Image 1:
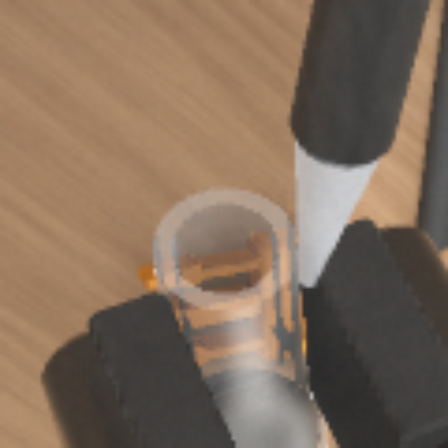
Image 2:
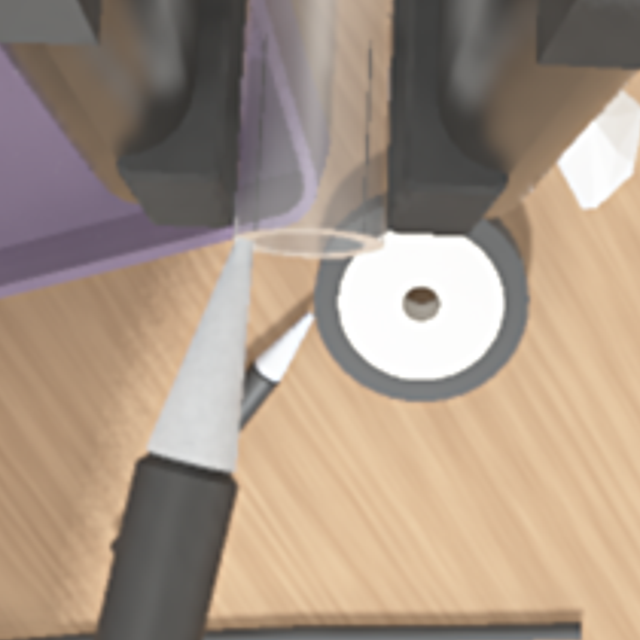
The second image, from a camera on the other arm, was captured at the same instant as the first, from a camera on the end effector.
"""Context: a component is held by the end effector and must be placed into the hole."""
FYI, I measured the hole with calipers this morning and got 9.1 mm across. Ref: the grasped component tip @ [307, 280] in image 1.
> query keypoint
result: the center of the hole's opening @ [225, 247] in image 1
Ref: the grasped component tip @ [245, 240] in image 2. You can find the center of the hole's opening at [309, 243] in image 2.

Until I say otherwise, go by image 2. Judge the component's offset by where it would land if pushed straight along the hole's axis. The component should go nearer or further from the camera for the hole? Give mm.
Further, 6.3 mm.
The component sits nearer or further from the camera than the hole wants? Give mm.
Nearer, 6.3 mm.
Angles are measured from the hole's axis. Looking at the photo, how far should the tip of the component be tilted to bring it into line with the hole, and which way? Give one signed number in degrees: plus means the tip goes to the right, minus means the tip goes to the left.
-12°
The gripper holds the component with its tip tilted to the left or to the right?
The tip is tilted to the right.
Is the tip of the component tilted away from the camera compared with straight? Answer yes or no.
no
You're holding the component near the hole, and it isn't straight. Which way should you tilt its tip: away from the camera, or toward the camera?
away
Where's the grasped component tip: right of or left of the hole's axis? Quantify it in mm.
5.1 mm left
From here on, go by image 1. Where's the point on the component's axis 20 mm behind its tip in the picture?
[345, 112]
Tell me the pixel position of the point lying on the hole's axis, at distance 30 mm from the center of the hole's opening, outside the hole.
[204, 19]
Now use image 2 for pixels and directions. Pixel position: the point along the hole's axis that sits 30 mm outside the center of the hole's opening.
[297, 614]
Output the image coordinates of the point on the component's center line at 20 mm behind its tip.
[183, 492]
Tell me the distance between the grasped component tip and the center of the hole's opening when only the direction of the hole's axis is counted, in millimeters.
1.1
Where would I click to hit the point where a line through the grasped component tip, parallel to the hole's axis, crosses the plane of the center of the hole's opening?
[246, 226]
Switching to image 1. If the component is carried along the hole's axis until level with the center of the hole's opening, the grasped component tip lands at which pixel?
[307, 287]
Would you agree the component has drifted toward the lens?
Yes
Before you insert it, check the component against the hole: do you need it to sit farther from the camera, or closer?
Farther
